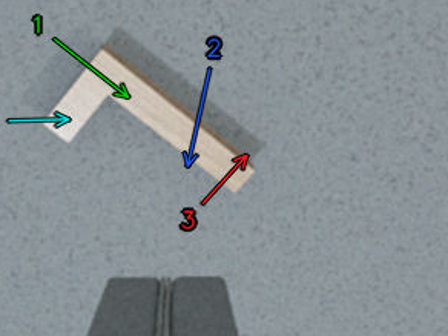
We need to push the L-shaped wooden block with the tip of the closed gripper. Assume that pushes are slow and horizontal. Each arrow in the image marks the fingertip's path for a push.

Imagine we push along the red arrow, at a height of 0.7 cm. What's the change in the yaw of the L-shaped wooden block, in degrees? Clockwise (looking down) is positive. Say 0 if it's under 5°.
-21
